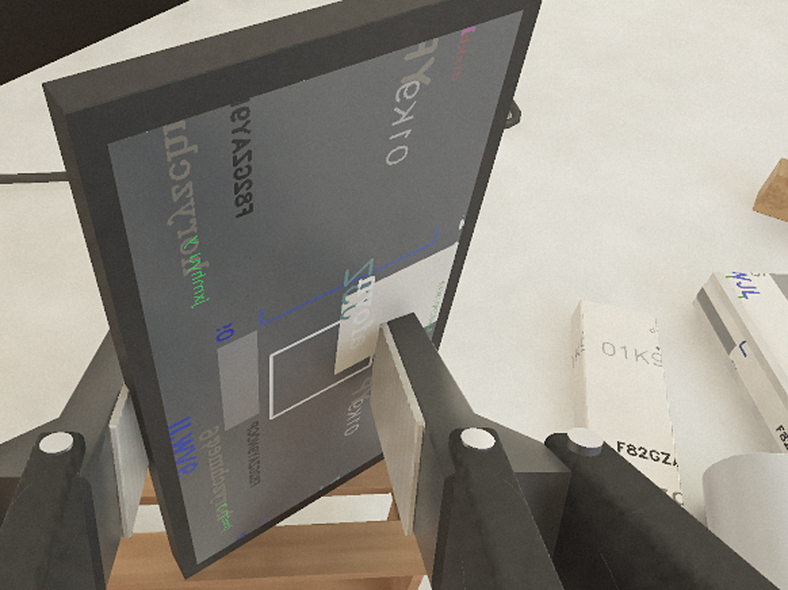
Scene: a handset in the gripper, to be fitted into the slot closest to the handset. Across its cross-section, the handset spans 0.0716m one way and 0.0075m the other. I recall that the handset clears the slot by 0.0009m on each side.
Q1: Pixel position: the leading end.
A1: (299, 494)

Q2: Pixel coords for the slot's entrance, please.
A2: (264, 508)

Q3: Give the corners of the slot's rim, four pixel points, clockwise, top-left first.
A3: (132, 499), (393, 486), (399, 518), (128, 532)

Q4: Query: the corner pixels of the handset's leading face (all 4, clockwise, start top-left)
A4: (172, 554), (394, 423), (411, 442), (185, 580)

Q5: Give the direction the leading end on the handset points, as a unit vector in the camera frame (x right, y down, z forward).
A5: [0.01, 0.70, 0.71]

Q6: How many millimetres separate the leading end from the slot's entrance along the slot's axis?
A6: 7 mm

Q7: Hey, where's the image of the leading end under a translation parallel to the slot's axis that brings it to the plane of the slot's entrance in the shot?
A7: (298, 507)

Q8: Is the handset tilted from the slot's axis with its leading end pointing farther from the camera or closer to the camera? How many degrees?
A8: 0°

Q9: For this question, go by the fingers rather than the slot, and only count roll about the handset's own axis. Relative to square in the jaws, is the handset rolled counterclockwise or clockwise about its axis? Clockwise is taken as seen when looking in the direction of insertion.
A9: counterclockwise

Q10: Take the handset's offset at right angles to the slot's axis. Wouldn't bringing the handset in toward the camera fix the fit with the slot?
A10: Yes

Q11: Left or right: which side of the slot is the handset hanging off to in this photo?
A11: right

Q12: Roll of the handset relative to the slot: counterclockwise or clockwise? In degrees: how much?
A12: 29° counterclockwise

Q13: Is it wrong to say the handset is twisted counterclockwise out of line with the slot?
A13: No

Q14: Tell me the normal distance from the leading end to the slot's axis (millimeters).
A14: 9
